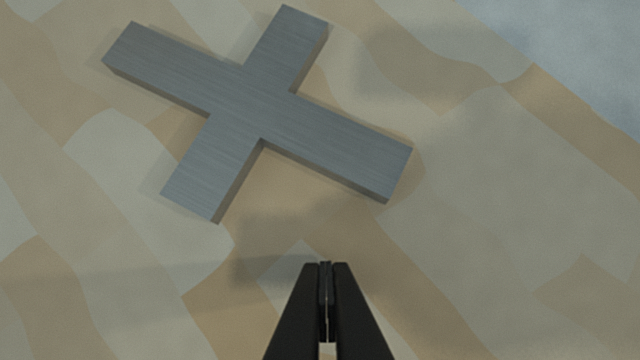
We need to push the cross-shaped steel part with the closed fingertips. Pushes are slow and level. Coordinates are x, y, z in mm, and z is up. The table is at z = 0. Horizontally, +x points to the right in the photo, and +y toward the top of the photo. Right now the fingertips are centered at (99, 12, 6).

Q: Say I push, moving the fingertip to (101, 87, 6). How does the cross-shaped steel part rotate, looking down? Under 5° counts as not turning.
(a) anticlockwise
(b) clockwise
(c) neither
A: a

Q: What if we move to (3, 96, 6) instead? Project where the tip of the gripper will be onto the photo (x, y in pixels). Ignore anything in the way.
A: (112, 82)
